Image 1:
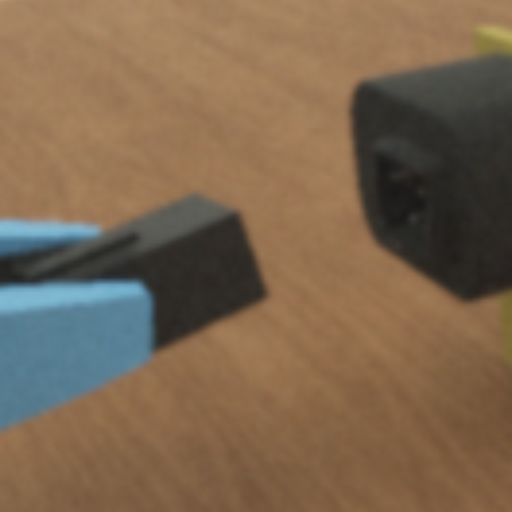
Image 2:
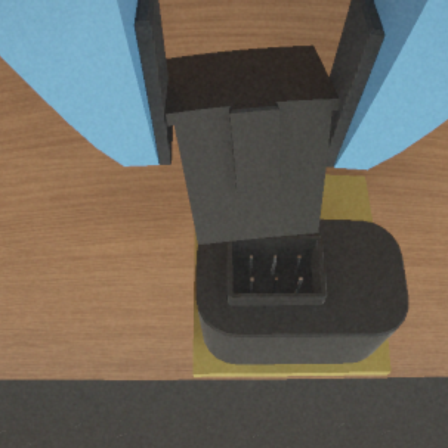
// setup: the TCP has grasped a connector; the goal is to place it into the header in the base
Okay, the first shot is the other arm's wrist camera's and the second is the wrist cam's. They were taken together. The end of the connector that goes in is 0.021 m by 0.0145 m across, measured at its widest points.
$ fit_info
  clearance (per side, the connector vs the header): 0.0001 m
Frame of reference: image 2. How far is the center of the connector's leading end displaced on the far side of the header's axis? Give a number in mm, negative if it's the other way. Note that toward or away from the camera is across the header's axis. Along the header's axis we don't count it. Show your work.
Image 2: leading end at (253, 208), header at (276, 265)
Image 1: leading end at (232, 242), header at (401, 204)
Let g be the gap along the axis, d the offset away from image 2's camera, and s the offset to the right in image 2
s ≈ -6.2 mm
In image 2 it looks 9.4 mm out along the axis: 0.44 g + 0.9 d + 0.05 s = 9.4
In image 1 it looks 26.3 mm out along the axis: 0.94 g + 0.16 d + 0.3 s = 26.3
Solving: g = 30.7 mm, d = -4.2 mm
So: -4.2

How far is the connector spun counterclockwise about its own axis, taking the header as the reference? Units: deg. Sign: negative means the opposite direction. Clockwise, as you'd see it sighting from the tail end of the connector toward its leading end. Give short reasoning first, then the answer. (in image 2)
Across its leading end, its midline runs from (195, 215) to (310, 203)
Matched to the header, that would run from (195, 211) to (310, 207)
So it's rolled about 5° counterclockwise
So: +5

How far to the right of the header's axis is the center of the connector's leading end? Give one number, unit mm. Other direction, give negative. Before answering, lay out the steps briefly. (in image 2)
Leading end at (253, 208), header at (276, 265)
Gap along the axis ≈ 30.6 mm
Pushed straight in, it lands at (248, 276)
Its miss has a component of 26.0 px left
Scale that way ≈ 4.16 px/mm
Offset = 26.0 / 4.16 = 6.2 mm
So: -6.2

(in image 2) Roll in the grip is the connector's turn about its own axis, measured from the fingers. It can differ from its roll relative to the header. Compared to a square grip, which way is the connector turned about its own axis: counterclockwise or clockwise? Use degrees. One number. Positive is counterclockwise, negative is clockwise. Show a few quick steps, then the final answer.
Across its leading end, its midline runs from (195, 215) to (310, 203)
Square in the fingers, that would run from (195, 212) to (310, 206)
So it's rolled about 4° counterclockwise
So: +4

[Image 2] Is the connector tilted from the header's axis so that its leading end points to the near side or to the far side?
near side

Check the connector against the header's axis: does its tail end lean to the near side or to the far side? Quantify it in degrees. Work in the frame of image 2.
far side, 10°

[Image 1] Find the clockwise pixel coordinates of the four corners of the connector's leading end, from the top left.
(196, 191), (239, 209), (270, 297), (225, 273)

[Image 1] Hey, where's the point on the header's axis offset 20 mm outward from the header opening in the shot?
(287, 233)

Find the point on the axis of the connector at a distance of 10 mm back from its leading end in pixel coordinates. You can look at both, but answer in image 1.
(170, 271)

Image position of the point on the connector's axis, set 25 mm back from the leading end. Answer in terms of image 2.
(247, 96)

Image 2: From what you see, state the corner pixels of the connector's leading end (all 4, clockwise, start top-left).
(193, 187), (302, 176), (318, 233), (198, 245)

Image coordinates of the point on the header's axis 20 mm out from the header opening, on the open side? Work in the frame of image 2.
(284, 223)

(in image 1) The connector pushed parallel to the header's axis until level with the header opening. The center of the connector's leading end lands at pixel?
(416, 196)
